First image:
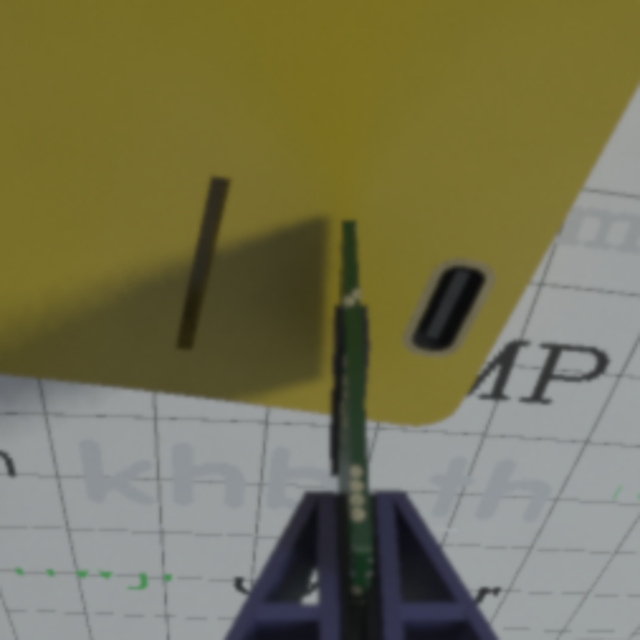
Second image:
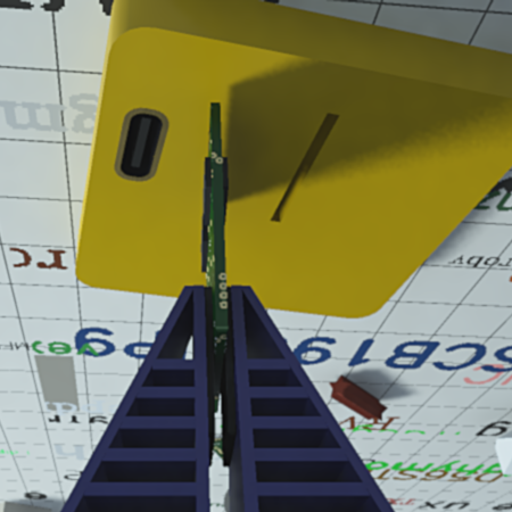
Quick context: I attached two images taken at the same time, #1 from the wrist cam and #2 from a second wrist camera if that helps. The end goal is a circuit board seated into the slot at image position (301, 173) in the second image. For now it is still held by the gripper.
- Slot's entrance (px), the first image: [200, 270]
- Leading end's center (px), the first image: [344, 308]
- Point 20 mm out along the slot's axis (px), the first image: [189, 403]
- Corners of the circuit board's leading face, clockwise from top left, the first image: [341, 219], [356, 219], [347, 384], [335, 384]
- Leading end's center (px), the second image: [211, 163]
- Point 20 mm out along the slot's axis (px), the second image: [311, 260]
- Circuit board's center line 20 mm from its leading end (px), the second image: [214, 255]
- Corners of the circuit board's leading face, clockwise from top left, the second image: [210, 101], [220, 101], [213, 214], [205, 214]
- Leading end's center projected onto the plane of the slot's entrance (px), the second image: [211, 155]
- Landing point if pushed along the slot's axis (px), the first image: [344, 296]

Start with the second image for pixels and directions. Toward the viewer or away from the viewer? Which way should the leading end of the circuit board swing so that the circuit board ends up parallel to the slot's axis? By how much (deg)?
0°

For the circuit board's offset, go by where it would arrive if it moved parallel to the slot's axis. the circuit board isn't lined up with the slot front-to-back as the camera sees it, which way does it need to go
back, away from the camera

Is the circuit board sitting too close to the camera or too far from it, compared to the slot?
Too close

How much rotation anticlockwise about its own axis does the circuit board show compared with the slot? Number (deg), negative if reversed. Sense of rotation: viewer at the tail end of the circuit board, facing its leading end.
13
